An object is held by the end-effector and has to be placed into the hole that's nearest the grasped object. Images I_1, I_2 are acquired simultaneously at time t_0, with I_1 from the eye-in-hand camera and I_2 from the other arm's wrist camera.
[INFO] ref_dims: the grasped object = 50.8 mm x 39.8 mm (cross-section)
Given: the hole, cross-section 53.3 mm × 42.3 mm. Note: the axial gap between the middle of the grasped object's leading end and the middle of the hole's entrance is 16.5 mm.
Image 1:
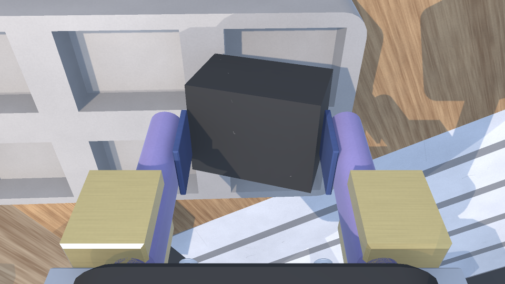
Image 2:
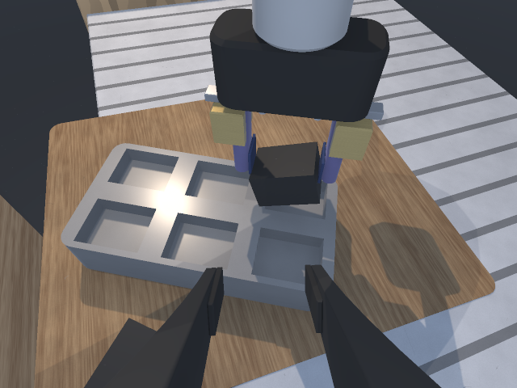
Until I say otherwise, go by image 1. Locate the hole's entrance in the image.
(283, 70)
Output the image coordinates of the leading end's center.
(270, 102)
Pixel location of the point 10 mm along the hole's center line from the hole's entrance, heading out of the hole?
(285, 82)
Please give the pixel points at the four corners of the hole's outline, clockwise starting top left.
(223, 29), (347, 27), (334, 106), (227, 108)
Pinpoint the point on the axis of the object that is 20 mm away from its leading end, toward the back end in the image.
(257, 125)
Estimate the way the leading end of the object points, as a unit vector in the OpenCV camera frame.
[0.28, -0.54, 0.79]
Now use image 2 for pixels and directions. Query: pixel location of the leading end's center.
(291, 187)
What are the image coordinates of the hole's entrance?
(297, 194)
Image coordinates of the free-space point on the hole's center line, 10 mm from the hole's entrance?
(298, 188)
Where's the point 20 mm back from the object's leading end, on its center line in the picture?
(286, 170)
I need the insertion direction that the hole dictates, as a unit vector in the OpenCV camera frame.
[-0.04, 0.59, 0.81]
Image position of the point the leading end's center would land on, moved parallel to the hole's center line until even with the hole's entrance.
(289, 199)
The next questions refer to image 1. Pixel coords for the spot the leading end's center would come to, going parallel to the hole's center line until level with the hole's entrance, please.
(268, 82)
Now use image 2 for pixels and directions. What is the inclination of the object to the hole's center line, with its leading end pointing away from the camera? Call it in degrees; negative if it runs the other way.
-5
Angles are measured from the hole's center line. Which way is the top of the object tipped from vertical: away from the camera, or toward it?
away
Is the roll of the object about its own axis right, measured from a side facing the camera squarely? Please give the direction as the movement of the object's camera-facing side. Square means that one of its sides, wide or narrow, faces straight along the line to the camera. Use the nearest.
No
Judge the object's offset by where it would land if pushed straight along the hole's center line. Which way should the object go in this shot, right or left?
It should go right.
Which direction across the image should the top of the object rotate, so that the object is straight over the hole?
Right
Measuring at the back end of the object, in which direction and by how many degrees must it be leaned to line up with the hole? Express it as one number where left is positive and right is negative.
-19°
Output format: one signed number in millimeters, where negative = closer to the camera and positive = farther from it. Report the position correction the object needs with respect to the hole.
7
